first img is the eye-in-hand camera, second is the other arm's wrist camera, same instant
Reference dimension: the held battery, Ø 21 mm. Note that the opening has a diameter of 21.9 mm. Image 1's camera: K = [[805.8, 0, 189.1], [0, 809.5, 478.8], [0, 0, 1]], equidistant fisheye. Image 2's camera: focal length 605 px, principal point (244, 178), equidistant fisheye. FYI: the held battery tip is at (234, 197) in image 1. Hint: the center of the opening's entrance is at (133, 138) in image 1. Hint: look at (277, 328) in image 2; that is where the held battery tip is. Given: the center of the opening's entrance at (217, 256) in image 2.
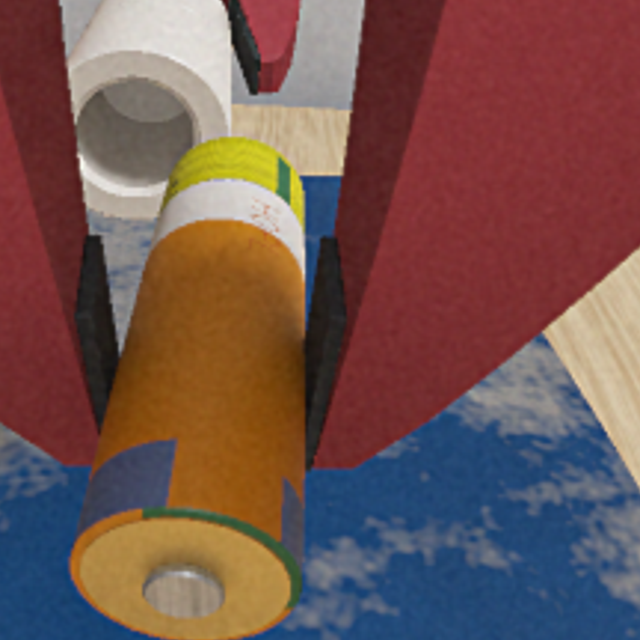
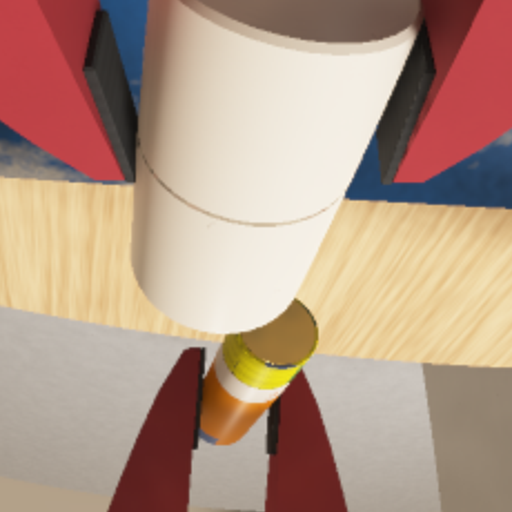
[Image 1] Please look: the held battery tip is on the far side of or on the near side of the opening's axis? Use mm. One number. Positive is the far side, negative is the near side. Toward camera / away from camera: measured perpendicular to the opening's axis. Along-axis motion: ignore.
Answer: -4.0
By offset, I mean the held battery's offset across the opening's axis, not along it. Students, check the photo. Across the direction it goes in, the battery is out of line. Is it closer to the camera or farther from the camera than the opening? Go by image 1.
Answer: Closer
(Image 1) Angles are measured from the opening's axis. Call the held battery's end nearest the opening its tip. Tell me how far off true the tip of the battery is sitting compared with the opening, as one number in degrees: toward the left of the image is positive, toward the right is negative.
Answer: -3°
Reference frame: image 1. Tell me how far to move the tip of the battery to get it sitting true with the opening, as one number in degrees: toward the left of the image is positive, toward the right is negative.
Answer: 3°
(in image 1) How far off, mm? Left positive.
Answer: -17.9 mm
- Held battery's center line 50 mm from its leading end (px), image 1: (205, 427)
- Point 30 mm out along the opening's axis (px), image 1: (112, 219)
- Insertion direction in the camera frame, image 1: [0.05, -0.74, 0.67]
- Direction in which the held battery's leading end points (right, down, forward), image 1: [0.10, -0.74, 0.66]
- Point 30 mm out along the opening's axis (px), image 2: (199, 323)
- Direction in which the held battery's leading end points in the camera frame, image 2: [0.23, -0.63, -0.74]
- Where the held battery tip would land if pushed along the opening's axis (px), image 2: (305, 272)
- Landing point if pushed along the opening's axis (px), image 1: (235, 131)
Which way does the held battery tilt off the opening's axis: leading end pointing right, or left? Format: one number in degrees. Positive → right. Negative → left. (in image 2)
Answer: 3
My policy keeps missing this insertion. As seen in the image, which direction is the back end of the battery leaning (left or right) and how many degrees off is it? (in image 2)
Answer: Left, 3 degrees
